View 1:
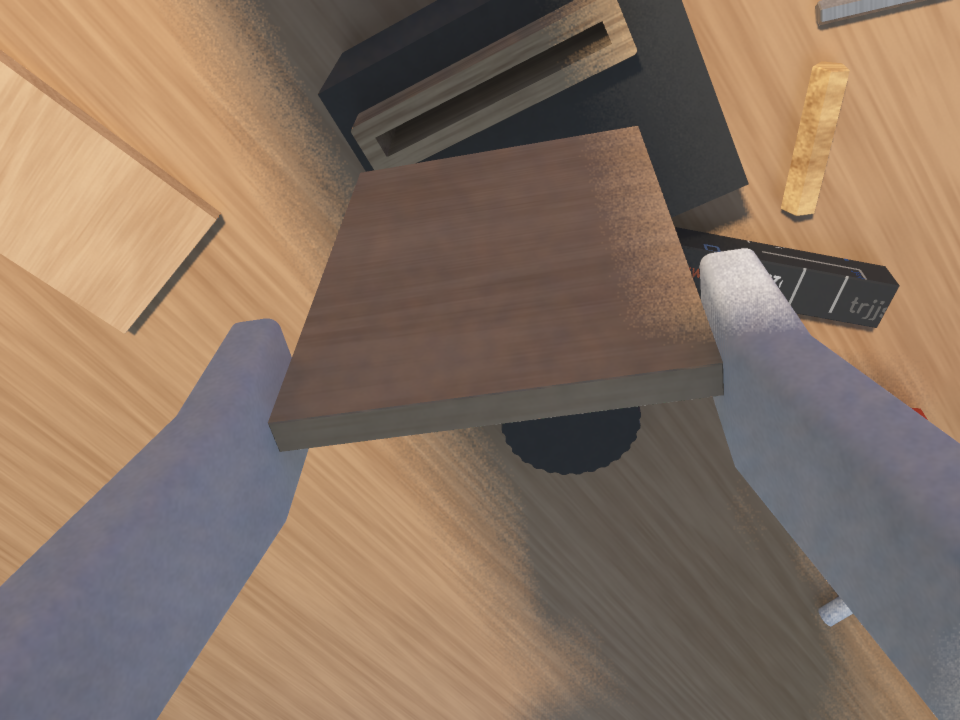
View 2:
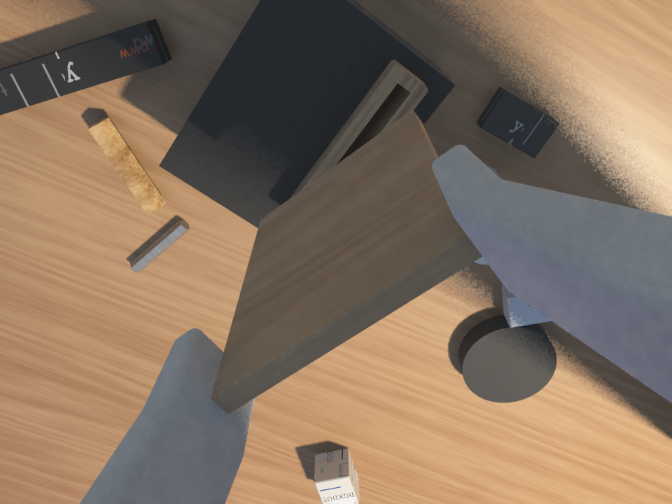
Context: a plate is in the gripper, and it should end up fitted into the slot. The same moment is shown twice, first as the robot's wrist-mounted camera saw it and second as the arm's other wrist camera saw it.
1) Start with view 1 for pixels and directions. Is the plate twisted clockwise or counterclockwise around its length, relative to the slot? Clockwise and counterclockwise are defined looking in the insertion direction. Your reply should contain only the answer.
Clockwise
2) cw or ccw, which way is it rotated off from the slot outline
cw
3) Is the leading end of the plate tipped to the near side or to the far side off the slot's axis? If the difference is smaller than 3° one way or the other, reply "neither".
neither
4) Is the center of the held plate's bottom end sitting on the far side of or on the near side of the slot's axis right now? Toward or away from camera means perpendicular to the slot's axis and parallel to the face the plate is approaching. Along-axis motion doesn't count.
Far side
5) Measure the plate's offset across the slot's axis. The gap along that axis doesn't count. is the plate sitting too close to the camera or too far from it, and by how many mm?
too far from the camera, 6.1 mm
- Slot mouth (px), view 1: (489, 92)
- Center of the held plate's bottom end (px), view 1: (498, 160)
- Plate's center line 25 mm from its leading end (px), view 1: (496, 205)
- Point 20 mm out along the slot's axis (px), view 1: (487, 118)
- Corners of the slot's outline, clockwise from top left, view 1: (375, 137), (602, 20), (612, 43), (386, 157)
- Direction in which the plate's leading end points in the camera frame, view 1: [0.03, -0.57, 0.82]
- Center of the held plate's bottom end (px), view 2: (338, 173)
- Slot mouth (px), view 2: (351, 157)
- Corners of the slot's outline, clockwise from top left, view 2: (397, 83), (410, 92), (310, 223), (298, 215)
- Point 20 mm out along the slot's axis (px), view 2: (352, 174)
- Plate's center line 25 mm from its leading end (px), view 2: (338, 201)
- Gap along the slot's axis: 30.9 mm
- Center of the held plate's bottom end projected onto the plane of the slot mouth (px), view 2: (337, 146)
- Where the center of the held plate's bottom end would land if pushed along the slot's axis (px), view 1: (500, 116)
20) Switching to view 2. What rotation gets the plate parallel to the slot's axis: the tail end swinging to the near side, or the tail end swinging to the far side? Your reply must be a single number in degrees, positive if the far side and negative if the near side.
0
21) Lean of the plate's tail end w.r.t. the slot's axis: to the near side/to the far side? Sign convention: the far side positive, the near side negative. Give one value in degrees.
0
